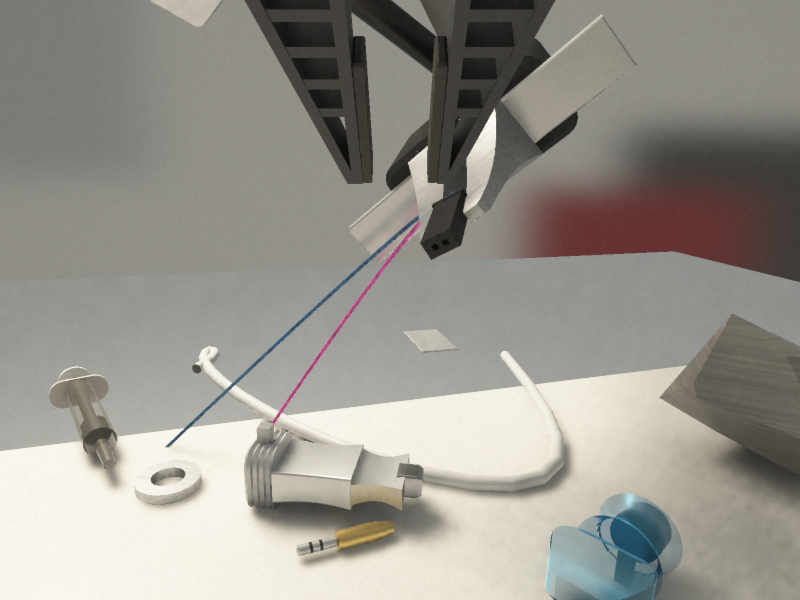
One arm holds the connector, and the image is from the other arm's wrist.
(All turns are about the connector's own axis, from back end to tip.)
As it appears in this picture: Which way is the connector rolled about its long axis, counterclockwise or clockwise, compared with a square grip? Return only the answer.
Clockwise
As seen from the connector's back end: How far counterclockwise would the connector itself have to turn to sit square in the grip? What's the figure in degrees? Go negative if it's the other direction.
-10
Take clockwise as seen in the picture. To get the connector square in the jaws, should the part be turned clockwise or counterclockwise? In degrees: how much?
Counterclockwise, 10 degrees
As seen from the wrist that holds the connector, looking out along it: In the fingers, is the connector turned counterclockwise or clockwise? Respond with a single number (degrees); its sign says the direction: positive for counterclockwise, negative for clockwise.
10
